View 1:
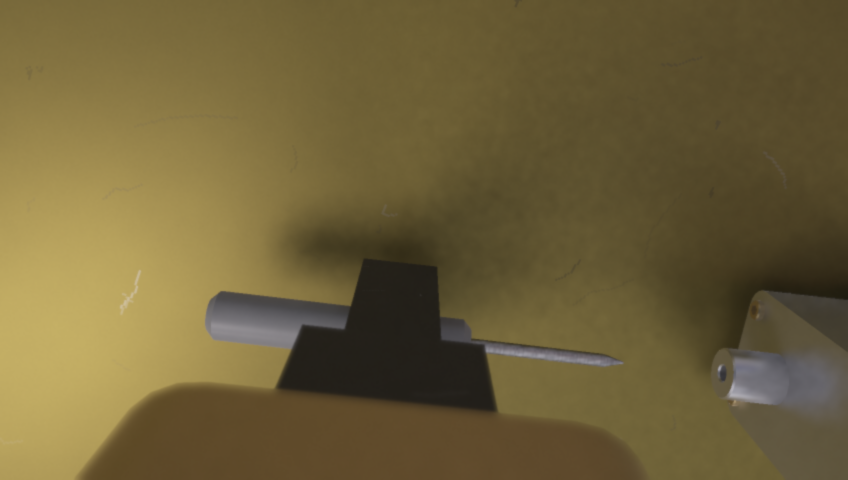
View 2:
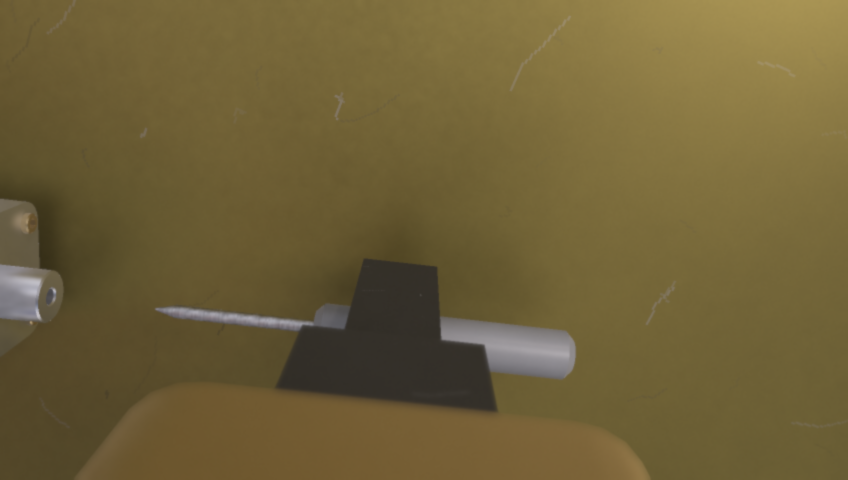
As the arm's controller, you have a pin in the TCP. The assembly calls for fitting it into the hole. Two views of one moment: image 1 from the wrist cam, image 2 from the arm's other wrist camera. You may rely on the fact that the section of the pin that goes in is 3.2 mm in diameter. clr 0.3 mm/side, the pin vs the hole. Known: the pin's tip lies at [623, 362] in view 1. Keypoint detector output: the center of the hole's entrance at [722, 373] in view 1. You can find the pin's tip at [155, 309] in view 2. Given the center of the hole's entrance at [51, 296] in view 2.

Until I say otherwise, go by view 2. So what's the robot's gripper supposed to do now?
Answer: It's lined up and straight, so guide it straight in.
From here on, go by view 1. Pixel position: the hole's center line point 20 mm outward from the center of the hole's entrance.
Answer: [643, 364]
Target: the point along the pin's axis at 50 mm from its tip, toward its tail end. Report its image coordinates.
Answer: [422, 339]
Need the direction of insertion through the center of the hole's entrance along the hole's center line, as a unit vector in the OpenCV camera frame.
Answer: [0.99, 0.11, 0.03]
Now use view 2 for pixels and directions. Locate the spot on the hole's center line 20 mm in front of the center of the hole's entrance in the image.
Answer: [134, 306]
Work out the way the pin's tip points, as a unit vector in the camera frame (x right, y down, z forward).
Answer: [-0.99, -0.12, -0.04]
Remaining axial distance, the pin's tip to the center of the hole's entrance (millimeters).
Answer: 25.2 mm
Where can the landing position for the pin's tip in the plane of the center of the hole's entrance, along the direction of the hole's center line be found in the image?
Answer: [50, 297]
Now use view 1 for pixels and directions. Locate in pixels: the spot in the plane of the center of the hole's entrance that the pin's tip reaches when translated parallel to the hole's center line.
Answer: [722, 373]
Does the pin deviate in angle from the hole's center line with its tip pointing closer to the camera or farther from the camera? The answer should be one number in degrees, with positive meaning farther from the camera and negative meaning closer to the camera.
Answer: -0.1
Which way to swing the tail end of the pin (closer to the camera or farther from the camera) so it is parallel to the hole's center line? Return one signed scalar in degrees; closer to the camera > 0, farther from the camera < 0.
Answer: +0.1
